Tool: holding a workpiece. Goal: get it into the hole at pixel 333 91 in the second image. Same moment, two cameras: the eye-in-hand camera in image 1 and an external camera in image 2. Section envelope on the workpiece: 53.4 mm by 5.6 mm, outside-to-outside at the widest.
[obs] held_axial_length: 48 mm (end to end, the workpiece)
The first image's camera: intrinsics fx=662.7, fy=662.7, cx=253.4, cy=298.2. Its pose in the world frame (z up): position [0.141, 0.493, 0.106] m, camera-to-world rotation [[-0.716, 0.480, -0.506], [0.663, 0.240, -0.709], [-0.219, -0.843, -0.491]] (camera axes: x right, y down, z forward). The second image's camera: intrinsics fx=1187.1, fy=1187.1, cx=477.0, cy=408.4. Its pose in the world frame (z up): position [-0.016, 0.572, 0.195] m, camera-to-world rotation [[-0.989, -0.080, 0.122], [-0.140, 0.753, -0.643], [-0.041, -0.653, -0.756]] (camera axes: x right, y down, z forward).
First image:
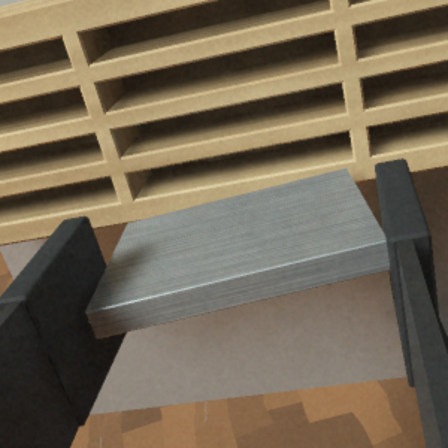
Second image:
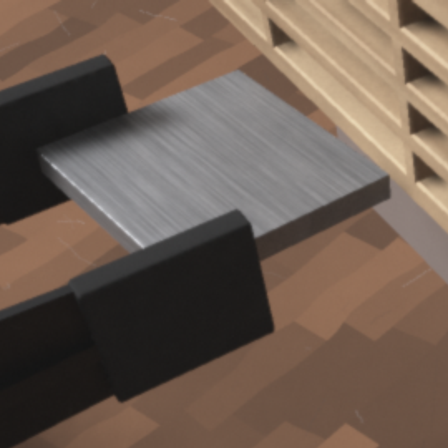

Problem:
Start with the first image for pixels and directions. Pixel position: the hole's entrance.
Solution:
(237, 167)

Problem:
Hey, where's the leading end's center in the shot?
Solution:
(238, 206)

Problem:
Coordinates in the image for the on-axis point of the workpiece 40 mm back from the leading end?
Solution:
(237, 273)

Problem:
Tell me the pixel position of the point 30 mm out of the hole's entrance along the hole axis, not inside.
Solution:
(221, 219)

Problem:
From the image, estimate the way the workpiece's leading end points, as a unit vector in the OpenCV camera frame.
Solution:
[-0.02, -0.43, 0.90]

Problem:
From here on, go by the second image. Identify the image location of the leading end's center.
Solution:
(311, 130)

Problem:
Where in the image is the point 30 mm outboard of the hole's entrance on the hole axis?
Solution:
(200, 145)

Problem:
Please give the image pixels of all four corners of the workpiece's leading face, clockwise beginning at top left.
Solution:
(239, 69), (390, 173), (391, 197), (242, 92)

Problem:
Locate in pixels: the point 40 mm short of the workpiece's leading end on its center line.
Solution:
(141, 204)

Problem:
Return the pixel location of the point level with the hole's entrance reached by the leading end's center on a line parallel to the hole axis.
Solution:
(335, 120)

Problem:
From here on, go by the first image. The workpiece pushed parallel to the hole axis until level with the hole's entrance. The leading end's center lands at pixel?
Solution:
(240, 197)

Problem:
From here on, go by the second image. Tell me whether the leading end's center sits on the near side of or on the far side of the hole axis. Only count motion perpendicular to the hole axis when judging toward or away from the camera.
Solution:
far side

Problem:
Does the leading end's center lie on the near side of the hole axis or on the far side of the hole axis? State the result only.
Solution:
far side

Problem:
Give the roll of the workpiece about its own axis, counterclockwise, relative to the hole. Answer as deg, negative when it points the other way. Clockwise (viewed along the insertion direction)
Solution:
2

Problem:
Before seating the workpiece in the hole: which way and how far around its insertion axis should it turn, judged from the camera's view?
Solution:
clockwise 2°

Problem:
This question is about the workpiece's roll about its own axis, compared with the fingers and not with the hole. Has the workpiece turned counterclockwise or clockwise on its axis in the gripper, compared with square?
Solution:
counterclockwise

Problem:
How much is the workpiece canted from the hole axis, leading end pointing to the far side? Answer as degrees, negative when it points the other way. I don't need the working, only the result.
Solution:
8

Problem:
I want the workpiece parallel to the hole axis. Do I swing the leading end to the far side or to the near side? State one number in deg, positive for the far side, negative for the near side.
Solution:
-8

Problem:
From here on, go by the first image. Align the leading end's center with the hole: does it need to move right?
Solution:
no

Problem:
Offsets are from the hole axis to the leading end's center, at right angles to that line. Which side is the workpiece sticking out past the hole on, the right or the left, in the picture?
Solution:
right
